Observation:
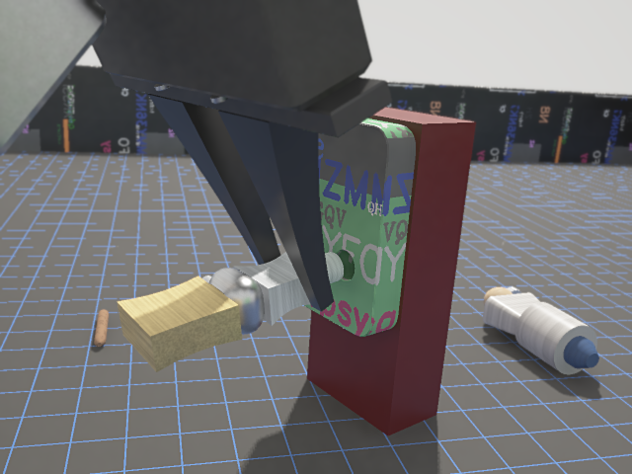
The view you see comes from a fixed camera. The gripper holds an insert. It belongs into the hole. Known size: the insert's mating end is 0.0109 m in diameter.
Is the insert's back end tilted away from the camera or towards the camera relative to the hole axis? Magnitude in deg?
6.0° away
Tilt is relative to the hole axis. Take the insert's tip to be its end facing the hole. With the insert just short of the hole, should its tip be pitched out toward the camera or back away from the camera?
Back away from the camera
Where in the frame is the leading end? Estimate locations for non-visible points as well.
(335, 265)
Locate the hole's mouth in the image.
(343, 265)
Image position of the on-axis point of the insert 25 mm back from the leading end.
(276, 286)
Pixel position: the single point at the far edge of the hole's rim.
(334, 267)
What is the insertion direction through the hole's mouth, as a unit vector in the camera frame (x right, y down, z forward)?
[0.79, -0.13, 0.60]
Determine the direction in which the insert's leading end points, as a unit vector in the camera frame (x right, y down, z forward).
[0.81, -0.26, 0.52]
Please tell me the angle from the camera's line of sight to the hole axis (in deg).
50.8
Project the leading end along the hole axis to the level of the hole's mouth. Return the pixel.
(341, 264)
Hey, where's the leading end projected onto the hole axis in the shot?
(337, 266)
